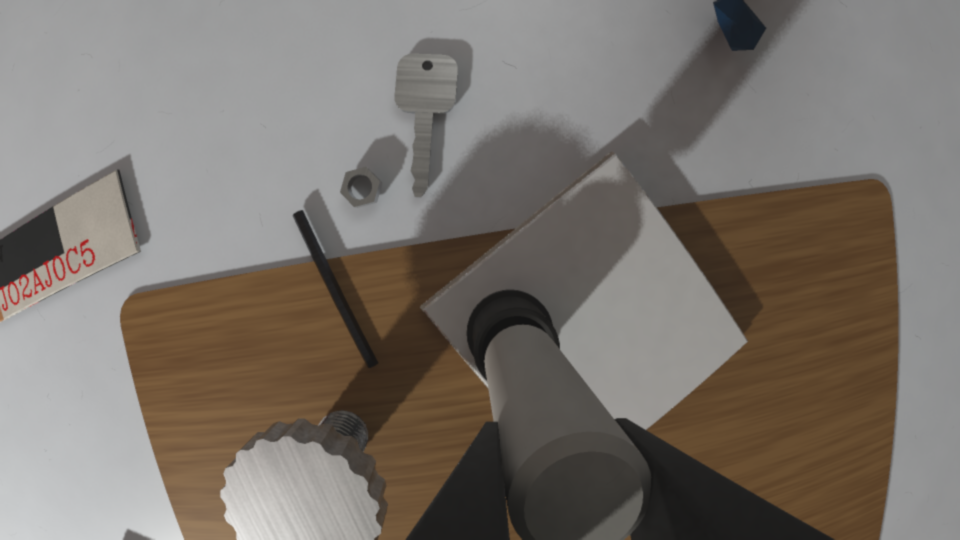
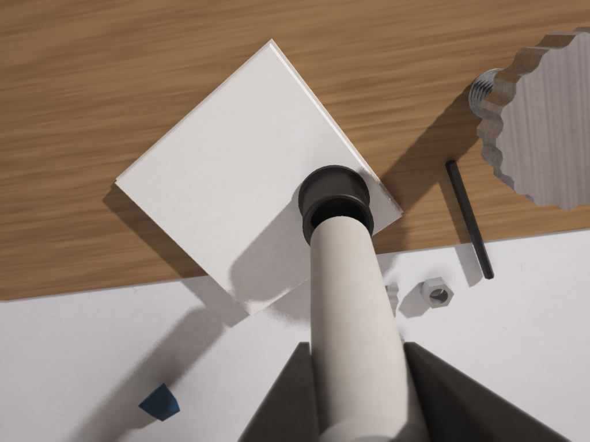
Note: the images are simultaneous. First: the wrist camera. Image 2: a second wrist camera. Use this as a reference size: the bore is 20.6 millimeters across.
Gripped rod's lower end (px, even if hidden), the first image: [521, 359]
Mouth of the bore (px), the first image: [517, 350]
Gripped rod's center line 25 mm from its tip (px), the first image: [532, 385]
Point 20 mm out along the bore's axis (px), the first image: [524, 368]
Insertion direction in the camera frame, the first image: [-0.02, -0.08, 1.00]
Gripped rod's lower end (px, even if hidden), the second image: [340, 241]
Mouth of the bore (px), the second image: [338, 227]
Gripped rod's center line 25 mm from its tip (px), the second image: [345, 280]
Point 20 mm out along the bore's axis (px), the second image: [342, 254]
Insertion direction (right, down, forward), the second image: [0.02, -0.41, 0.91]
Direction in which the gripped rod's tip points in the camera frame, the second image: [0.03, -0.41, 0.91]
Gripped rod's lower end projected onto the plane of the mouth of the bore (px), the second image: [337, 227]
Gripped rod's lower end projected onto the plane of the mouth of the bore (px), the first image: [517, 350]
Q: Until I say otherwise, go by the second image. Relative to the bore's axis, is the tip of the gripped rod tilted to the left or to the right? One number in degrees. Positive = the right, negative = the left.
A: 0
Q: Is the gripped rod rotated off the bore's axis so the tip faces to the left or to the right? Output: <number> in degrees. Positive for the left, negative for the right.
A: 0
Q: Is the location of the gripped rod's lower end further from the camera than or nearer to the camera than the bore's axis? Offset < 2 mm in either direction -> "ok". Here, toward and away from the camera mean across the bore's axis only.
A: ok
